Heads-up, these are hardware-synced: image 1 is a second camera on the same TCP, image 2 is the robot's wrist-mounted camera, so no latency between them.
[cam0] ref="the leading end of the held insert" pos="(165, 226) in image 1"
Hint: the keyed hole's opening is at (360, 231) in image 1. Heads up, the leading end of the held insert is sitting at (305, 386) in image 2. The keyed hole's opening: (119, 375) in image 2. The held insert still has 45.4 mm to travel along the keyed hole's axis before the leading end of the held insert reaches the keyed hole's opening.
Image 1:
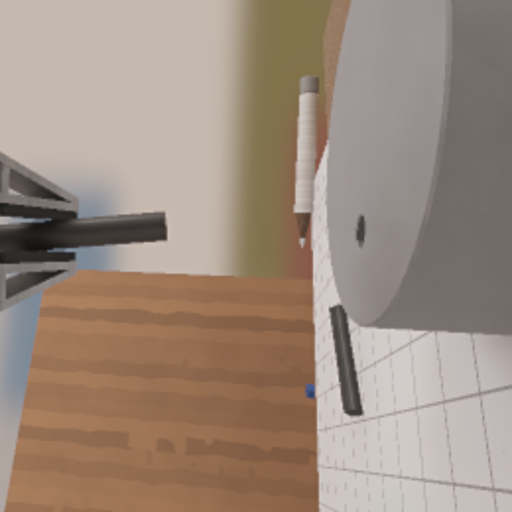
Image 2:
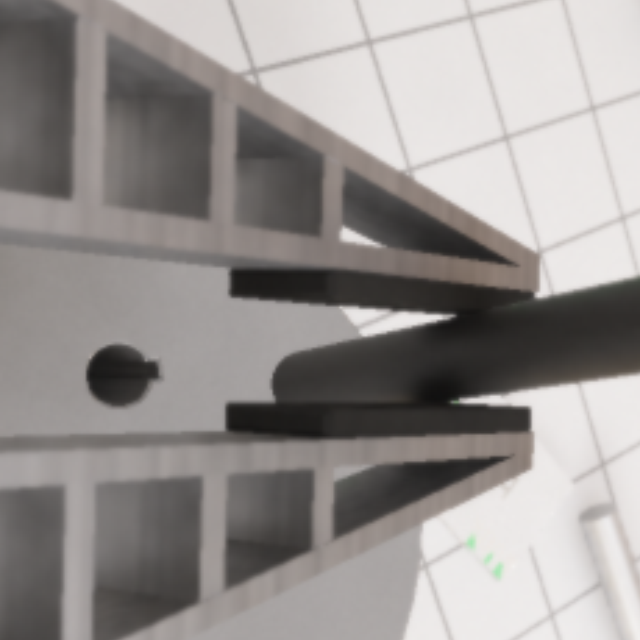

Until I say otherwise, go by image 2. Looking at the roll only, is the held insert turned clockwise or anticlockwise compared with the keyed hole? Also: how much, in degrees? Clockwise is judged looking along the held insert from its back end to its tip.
clockwise, 10 deg

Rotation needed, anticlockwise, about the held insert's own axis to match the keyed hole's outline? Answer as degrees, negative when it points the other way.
10

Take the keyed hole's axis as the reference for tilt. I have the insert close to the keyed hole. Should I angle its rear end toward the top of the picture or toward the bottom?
Bottom

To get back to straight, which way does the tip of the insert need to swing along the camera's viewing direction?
Toward the camera

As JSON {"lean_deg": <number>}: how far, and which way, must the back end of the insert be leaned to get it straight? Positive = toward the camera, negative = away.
{"lean_deg": -4}

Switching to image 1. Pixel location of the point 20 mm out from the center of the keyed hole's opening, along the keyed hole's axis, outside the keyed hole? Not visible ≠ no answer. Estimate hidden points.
(272, 229)

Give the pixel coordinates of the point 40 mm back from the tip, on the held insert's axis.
(7, 238)

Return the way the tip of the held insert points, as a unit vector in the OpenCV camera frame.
[0.99, -0.07, -0.08]

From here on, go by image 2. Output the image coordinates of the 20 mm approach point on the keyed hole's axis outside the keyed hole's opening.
(192, 379)

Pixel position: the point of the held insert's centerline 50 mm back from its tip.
(594, 333)

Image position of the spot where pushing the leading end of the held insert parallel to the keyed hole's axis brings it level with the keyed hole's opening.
(119, 375)

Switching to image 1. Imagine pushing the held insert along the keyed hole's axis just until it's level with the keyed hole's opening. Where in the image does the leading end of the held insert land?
(360, 231)
